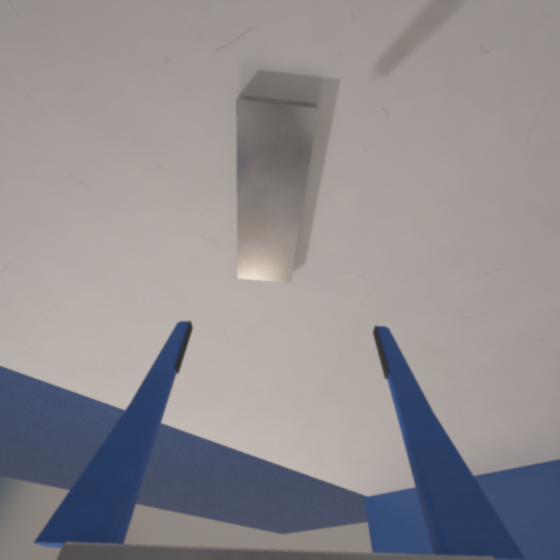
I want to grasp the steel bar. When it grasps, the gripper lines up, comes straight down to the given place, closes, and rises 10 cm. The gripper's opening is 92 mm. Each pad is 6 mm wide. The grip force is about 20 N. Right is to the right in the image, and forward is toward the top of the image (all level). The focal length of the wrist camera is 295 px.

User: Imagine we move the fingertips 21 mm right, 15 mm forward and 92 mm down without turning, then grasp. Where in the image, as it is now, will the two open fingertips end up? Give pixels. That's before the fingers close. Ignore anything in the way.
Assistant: (249, 209) and (380, 211)

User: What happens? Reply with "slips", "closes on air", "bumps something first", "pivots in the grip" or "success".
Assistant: bumps something first

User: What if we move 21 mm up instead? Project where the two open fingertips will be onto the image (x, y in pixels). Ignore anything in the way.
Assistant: (180, 359) and (383, 364)

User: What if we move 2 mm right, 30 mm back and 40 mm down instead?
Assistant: (218, 307) and (354, 310)

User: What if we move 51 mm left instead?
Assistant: (92, 322) and (272, 326)

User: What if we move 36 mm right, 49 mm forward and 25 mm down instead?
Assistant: (261, 213) and (463, 218)

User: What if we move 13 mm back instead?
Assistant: (196, 340) and (368, 344)

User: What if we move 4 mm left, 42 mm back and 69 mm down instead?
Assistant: (220, 290) and (338, 293)

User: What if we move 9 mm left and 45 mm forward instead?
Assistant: (147, 253) and (373, 258)

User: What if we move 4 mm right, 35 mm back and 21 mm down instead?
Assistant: (217, 334) and (361, 338)
